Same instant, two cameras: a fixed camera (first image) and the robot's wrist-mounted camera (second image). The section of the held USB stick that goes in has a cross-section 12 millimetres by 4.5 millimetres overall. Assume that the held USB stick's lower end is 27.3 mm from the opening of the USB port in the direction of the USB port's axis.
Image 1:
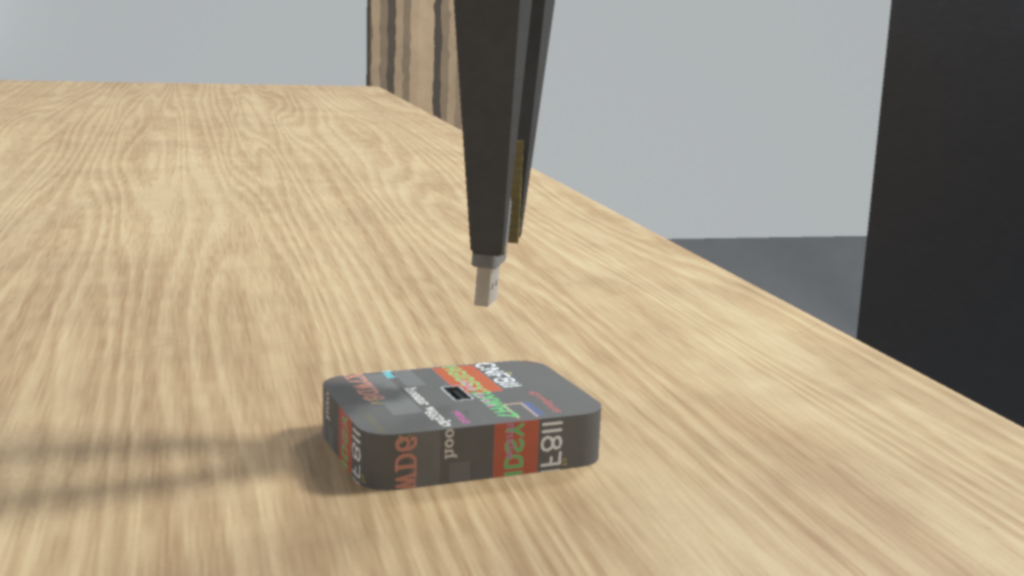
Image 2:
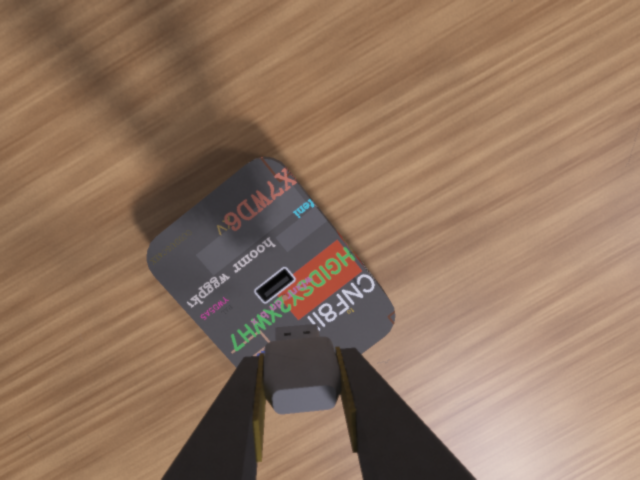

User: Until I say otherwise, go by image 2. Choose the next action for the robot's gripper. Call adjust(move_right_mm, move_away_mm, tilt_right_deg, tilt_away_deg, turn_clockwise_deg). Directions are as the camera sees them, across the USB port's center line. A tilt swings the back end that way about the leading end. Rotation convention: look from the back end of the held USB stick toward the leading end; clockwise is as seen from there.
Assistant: adjust(-6.9, -5.9, -2, -3, -35)
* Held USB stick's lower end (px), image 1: (485, 302)
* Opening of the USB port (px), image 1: (456, 393)
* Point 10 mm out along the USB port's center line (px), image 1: (457, 361)
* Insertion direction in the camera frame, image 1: [-0.04, 0.97, 0.23]
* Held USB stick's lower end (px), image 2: (296, 332)
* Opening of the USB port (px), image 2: (274, 285)
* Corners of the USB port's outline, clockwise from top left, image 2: (254, 291), (284, 267), (294, 279), (264, 302)
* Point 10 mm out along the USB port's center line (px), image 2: (274, 294)
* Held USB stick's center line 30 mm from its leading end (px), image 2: (303, 386)
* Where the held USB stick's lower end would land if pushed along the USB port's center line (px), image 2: (295, 302)
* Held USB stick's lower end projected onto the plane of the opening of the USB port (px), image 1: (482, 388)
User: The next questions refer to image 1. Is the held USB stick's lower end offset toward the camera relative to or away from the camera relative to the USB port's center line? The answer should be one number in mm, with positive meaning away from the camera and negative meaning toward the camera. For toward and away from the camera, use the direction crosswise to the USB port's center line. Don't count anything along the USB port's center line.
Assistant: 5
